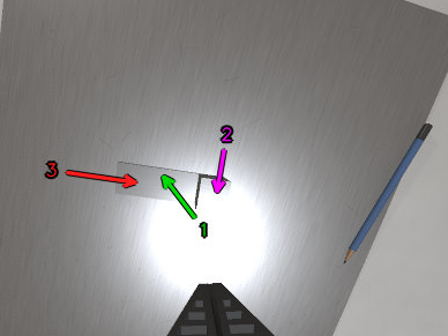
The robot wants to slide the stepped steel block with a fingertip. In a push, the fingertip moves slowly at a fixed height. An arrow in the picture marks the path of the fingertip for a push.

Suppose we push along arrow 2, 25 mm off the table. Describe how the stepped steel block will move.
It slides, and turns clockwise by about 35° (seen from above).
